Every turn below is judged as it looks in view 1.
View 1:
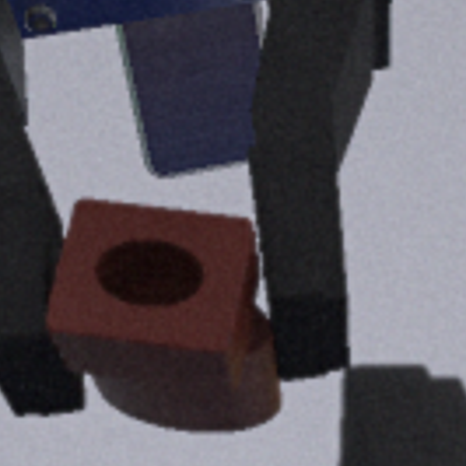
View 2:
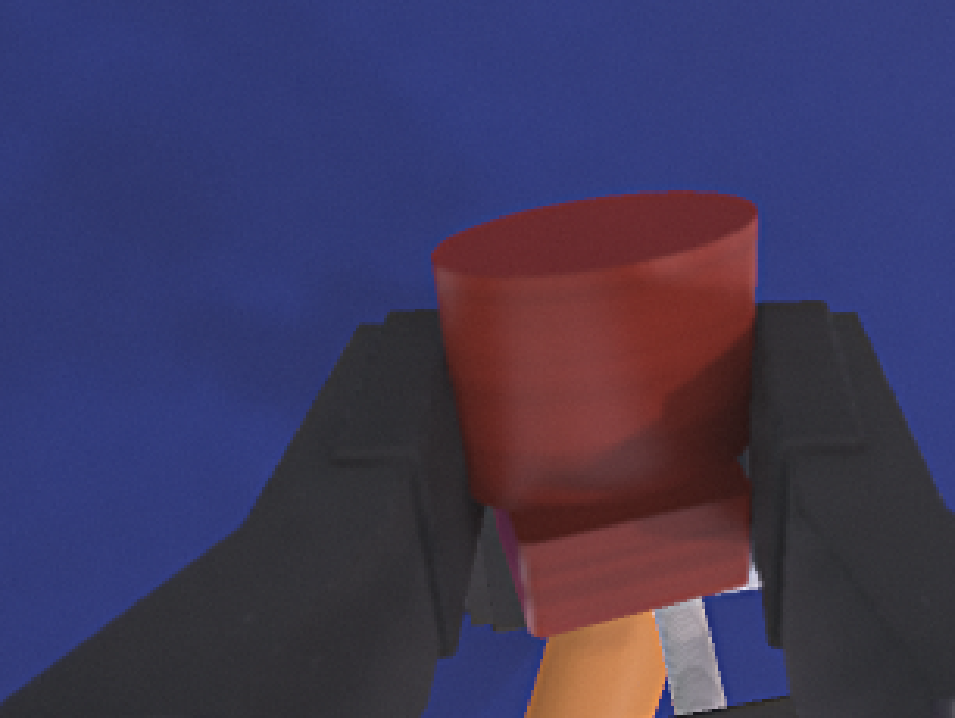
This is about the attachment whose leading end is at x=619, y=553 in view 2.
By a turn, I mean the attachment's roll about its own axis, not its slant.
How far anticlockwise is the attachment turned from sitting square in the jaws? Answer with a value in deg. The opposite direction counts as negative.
-17

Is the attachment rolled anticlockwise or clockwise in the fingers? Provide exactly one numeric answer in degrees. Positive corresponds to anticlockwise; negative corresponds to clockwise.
-17
